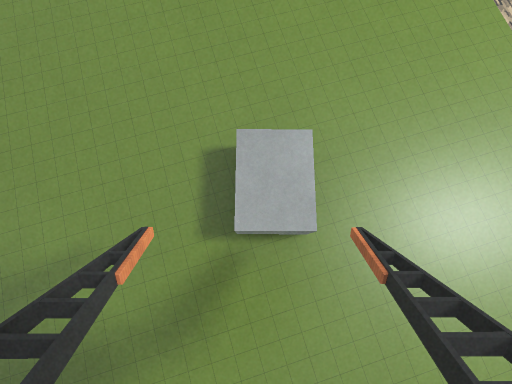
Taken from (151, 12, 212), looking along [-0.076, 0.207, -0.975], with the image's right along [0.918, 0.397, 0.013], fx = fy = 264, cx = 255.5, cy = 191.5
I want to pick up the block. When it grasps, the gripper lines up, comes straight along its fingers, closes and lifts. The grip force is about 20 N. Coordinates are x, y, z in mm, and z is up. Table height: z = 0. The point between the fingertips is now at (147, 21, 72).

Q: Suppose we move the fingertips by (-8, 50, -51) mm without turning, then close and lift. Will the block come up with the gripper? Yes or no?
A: Yes

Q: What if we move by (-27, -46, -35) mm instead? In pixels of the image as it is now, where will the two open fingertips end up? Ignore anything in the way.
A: (100, 286) and (266, 286)

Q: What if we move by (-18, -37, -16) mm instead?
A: (104, 281) and (288, 281)
